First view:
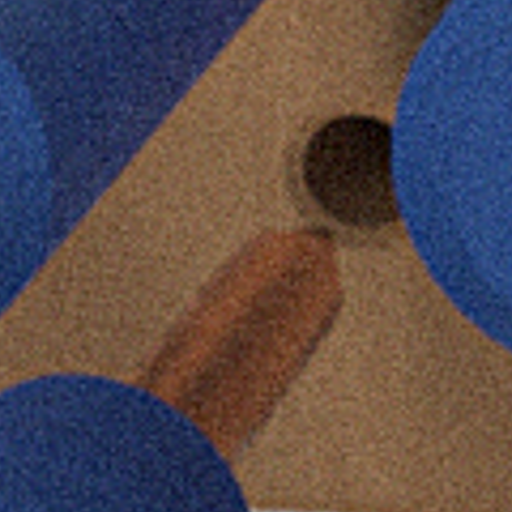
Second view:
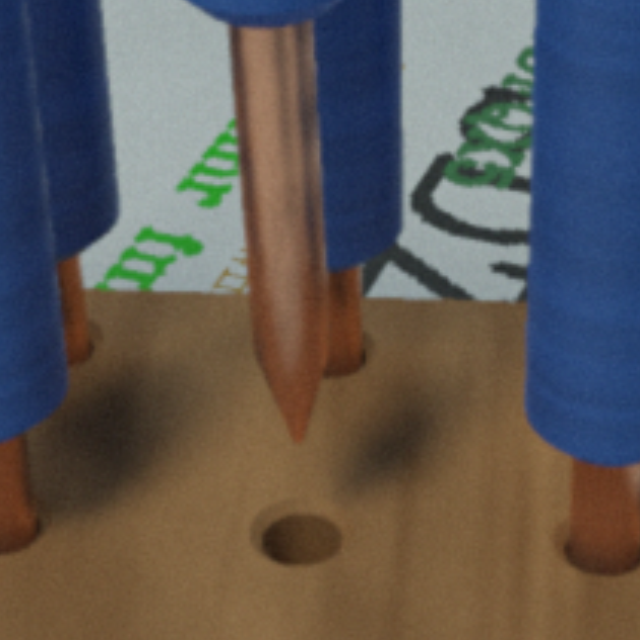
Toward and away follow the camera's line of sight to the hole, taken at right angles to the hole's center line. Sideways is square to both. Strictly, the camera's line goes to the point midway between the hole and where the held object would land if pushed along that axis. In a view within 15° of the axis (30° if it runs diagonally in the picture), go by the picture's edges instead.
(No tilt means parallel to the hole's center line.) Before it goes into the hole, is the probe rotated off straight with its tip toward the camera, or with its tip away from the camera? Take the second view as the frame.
It's rotated with its tip toward the camera.

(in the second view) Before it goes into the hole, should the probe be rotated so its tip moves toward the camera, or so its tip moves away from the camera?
It should be rotated so its tip moves away from the camera.

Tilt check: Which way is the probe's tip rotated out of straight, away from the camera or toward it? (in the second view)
The tip is rotated 2° toward the camera.
